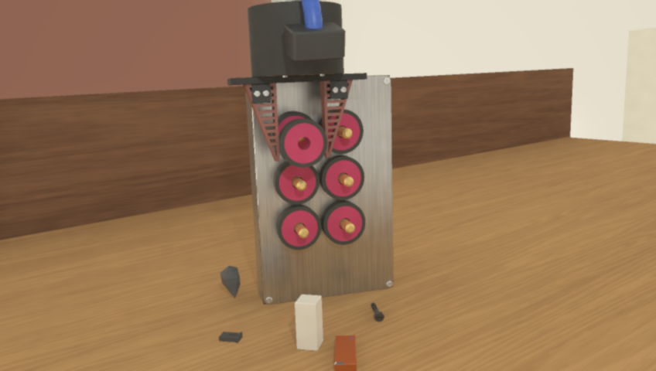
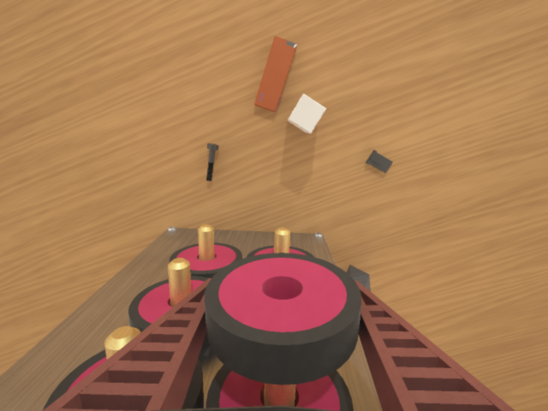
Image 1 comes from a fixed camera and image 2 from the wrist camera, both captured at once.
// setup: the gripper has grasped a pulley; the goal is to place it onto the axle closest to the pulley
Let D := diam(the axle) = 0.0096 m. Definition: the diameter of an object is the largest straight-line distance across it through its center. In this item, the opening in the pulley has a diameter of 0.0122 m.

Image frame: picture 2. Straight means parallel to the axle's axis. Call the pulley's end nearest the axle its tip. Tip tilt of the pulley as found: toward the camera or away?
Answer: As found, the tip is tilted 2° away from the camera.
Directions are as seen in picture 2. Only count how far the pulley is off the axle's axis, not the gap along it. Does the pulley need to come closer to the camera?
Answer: Yes.
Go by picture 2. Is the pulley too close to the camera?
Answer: No.
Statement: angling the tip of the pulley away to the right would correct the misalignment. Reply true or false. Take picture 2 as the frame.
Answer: false
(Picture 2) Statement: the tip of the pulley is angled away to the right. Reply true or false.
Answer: true
